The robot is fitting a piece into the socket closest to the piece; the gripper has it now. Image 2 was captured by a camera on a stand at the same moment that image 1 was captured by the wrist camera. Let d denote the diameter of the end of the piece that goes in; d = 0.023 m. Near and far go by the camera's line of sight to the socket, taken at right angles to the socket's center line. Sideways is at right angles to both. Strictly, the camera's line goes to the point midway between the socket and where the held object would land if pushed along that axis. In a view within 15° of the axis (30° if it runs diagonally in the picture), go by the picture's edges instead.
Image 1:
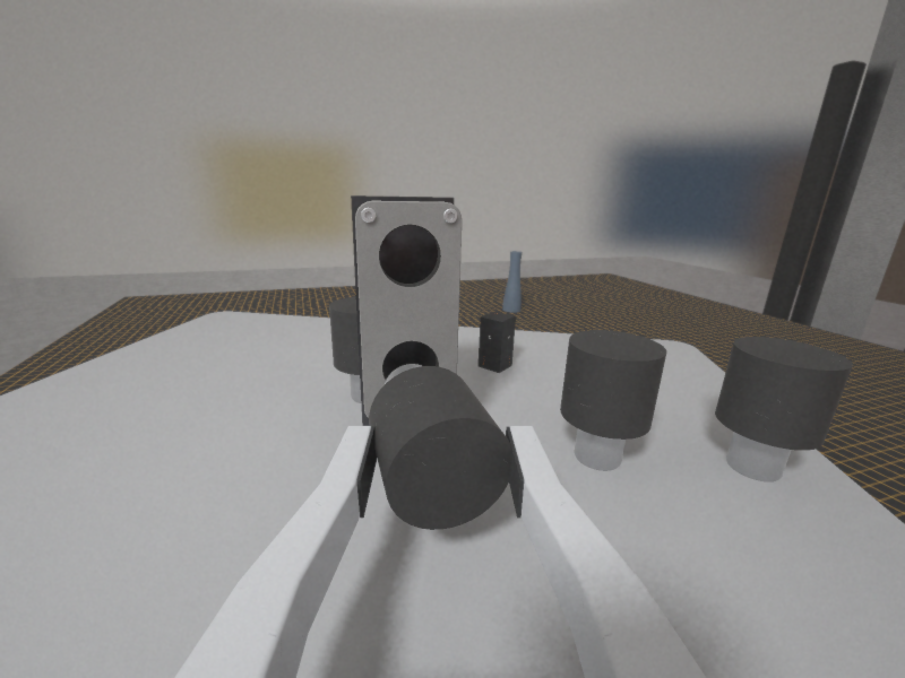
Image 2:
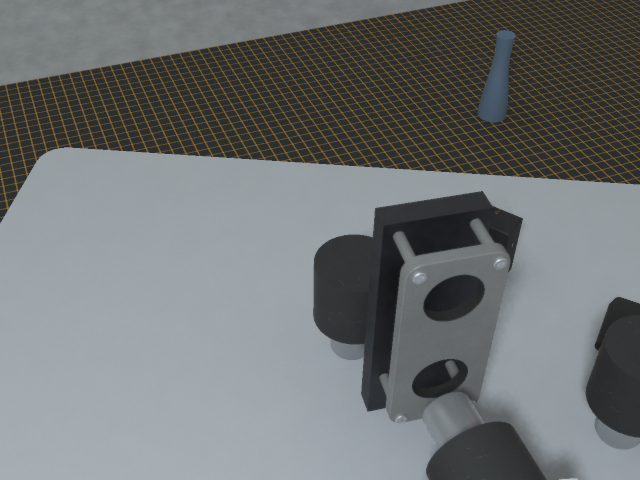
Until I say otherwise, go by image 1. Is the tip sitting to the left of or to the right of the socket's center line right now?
Left
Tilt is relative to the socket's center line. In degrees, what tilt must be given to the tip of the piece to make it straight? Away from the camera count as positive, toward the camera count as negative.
+3°
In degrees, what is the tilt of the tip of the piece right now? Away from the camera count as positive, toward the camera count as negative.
-3°
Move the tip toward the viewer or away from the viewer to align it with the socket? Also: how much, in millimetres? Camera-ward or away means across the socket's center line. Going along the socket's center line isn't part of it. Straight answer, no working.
Toward, 2.7 mm
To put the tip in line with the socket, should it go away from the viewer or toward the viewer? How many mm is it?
Toward, 2.7 mm
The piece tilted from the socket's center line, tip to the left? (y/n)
Yes
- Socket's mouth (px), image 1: (410, 367)
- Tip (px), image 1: (409, 386)
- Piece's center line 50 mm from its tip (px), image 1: (441, 453)
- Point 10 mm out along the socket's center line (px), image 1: (413, 376)
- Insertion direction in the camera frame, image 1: [-0.18, -0.33, 0.93]
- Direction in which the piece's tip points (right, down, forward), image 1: [-0.28, -0.36, 0.89]
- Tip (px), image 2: (444, 407)
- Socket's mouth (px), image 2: (440, 379)
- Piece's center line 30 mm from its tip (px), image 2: (477, 464)
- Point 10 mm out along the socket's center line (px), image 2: (448, 396)
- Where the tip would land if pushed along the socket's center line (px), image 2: (434, 384)
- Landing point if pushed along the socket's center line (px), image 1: (405, 374)
